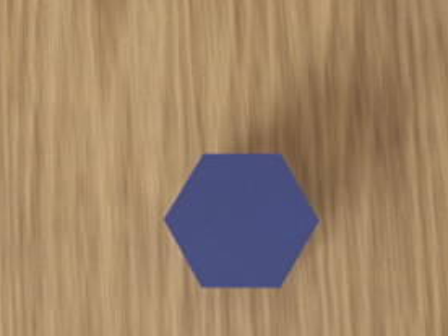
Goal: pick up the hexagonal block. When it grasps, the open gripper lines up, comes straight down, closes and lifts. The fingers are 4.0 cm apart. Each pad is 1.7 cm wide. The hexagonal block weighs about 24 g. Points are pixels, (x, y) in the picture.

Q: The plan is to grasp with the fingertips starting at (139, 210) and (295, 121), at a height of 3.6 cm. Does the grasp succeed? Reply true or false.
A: false
